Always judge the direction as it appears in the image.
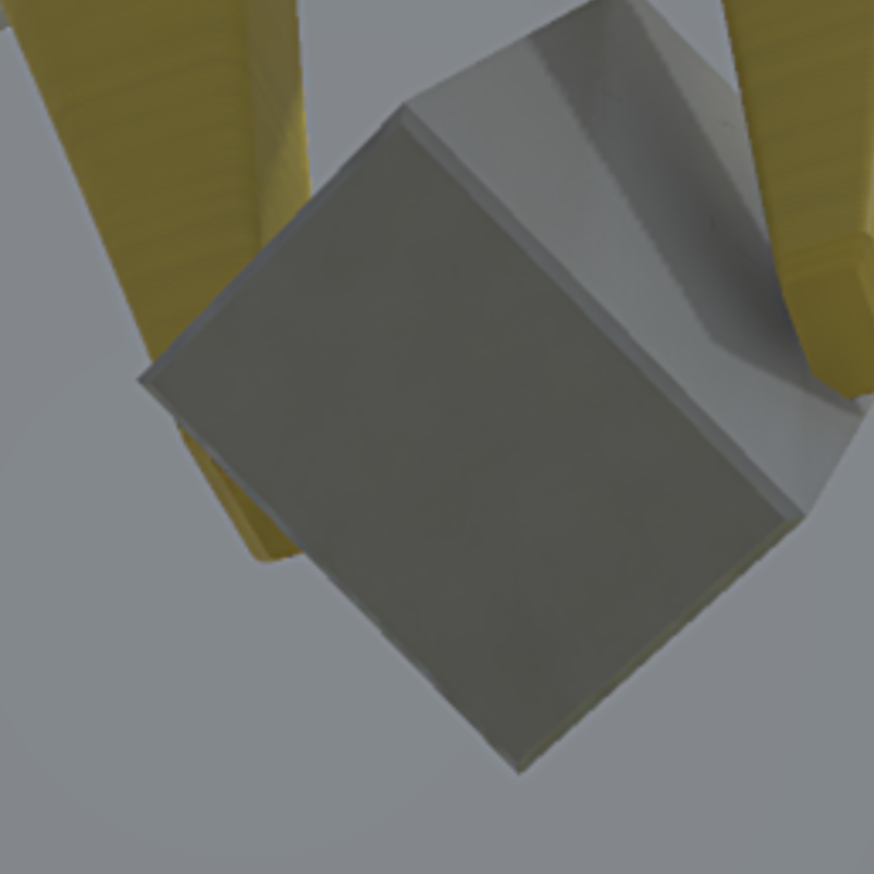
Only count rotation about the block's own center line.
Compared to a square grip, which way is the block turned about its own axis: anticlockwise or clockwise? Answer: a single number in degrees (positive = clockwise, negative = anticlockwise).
-28
